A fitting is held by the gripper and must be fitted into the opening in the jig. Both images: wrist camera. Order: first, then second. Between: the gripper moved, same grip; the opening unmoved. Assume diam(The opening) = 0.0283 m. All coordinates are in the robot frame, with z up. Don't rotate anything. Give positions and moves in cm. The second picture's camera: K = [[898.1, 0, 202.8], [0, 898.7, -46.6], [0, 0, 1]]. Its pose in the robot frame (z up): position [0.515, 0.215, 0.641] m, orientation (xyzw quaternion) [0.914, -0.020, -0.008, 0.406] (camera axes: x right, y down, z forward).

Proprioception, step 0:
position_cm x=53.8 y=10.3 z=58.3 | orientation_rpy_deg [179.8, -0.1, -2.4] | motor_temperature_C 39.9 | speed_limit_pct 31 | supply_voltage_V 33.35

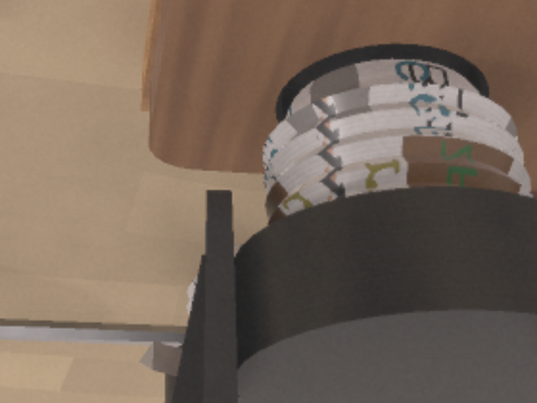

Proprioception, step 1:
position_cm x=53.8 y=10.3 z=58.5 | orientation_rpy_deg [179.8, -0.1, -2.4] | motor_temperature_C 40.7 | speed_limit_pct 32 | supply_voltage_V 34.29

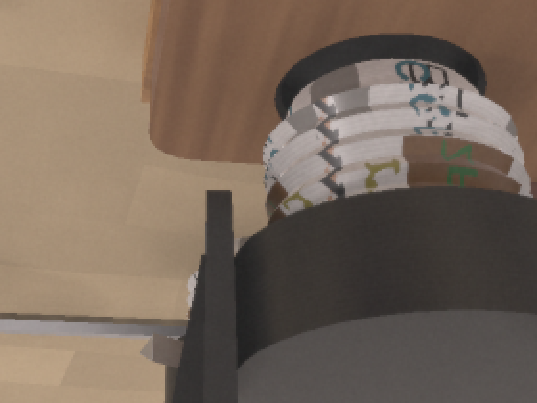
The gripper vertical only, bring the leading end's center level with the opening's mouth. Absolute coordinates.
x=53.8 y=10.3 z=58.2
